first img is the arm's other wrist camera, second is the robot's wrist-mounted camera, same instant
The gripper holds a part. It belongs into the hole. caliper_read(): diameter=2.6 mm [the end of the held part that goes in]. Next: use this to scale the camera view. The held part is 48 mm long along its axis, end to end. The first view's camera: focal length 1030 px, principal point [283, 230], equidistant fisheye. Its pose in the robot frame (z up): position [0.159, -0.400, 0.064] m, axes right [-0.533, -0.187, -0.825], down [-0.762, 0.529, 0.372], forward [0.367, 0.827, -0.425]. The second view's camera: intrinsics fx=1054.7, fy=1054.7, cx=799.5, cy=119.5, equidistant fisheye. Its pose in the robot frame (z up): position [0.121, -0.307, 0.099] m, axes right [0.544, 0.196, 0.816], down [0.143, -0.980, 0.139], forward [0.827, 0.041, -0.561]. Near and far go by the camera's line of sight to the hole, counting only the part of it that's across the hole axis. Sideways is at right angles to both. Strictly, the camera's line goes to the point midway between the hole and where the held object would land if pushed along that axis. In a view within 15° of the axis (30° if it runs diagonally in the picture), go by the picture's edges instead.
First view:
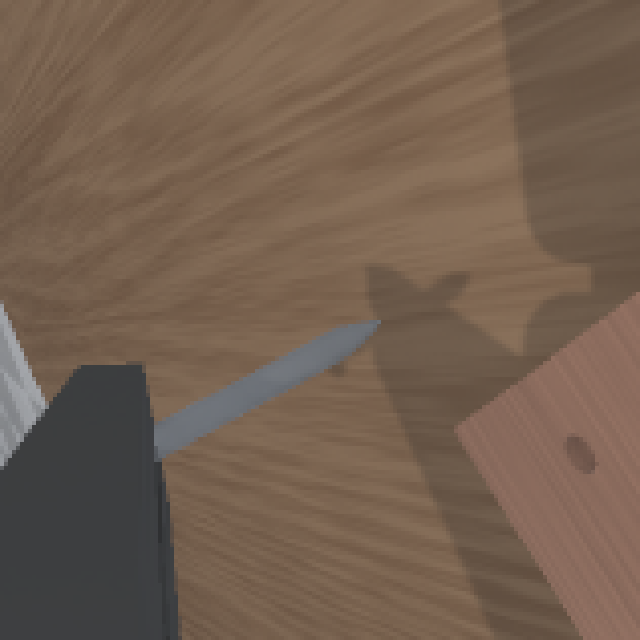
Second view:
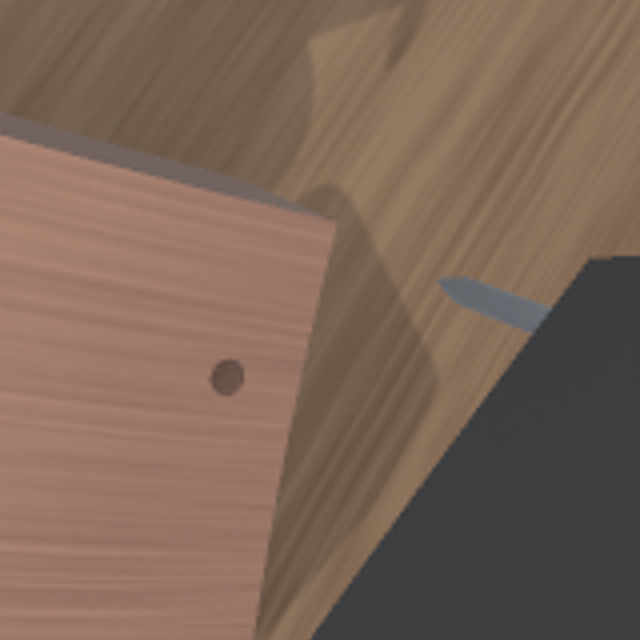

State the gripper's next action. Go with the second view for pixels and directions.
Move the part 17 mm down in the image and 14 mm closer to the camera. Then push it straight in.
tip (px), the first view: [380, 321]
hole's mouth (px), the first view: [580, 454]
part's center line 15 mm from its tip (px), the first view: [233, 401]
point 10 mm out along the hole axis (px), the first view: [482, 522]
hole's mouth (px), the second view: [227, 377]
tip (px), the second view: [438, 281]
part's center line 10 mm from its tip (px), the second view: [505, 307]
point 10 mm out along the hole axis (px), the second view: [282, 419]
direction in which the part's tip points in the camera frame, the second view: [-0.81, -0.12, 0.57]
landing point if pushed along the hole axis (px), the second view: [426, 275]
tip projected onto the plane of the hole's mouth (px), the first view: [398, 311]
